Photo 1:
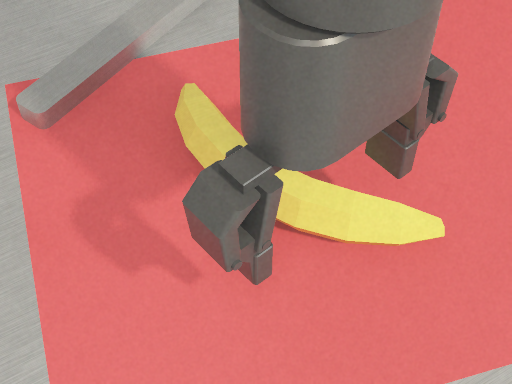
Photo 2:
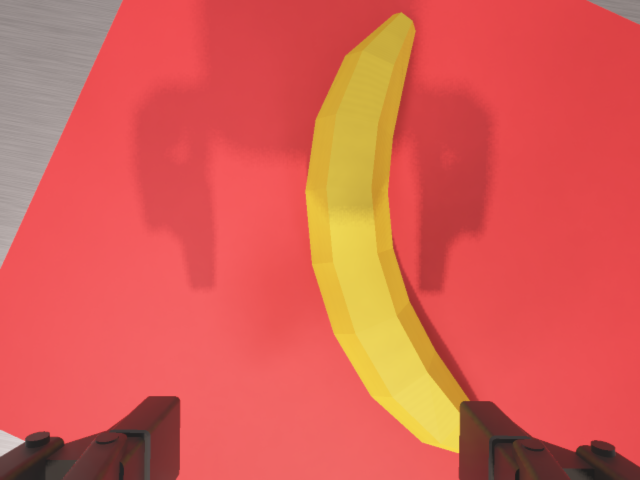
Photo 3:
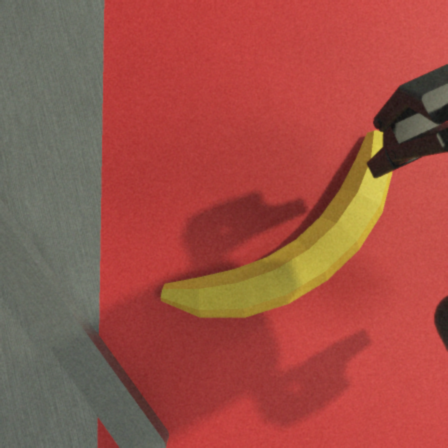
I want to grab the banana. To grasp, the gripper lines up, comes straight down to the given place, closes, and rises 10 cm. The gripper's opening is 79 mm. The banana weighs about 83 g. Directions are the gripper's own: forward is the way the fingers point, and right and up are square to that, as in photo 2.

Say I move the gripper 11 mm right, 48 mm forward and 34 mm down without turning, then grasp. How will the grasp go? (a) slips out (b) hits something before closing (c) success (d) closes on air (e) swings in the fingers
b
